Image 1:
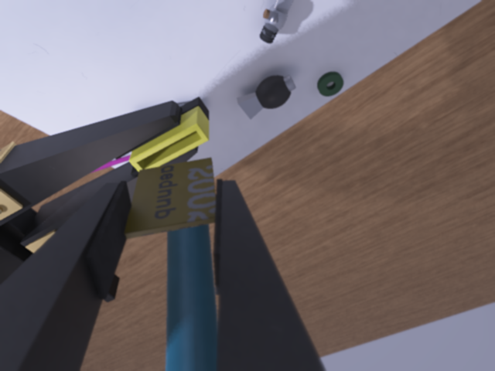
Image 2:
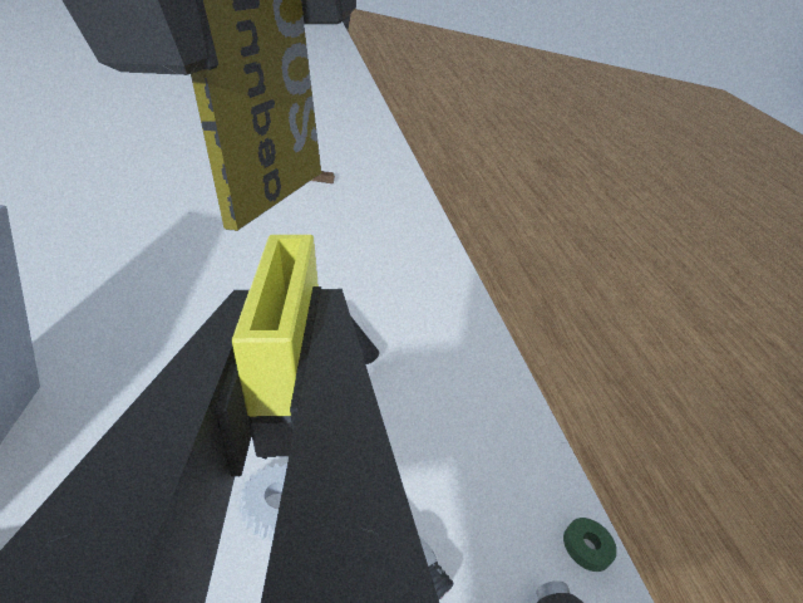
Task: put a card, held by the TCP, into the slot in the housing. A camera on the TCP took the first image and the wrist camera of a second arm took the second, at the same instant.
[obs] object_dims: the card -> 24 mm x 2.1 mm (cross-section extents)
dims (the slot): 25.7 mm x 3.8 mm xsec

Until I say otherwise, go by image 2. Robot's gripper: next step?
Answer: Tilt the card's tail end 5 degrees toward the viewer, pivoting on its leading end. Turn it 21 degrees anticlockwise, as seen from its tail end. Move the card 2 mm to the left and 3 mm toward the viewer. Then slide it straight in.
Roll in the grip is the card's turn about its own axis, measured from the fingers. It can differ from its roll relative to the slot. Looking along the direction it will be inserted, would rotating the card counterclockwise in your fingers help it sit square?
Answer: No
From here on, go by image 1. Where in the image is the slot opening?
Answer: [168, 150]
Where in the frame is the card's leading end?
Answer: [176, 165]
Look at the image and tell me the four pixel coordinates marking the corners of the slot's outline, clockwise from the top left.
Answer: [136, 162], [196, 130], [201, 138], [142, 169]
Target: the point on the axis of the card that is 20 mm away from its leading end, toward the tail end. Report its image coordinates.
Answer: [173, 200]
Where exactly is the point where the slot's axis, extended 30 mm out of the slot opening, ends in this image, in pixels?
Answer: [159, 205]
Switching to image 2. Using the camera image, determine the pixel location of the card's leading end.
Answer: [278, 199]
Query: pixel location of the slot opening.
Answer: [278, 278]
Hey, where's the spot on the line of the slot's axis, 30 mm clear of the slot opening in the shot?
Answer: [249, 70]
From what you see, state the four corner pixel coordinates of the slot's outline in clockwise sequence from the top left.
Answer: [278, 238], [300, 238], [278, 330], [249, 330]
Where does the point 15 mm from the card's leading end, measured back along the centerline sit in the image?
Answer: [261, 91]
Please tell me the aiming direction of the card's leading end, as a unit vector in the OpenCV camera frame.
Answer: [0.05, 0.86, 0.50]
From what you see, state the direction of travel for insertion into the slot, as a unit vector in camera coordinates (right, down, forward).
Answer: [0.00, 0.83, 0.56]
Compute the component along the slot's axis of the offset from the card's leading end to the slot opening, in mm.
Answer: 11 mm
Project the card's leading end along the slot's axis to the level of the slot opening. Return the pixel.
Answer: [287, 266]
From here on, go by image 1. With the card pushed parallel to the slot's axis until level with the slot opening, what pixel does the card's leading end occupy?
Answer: [178, 147]
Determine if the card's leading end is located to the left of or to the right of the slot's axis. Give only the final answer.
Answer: right
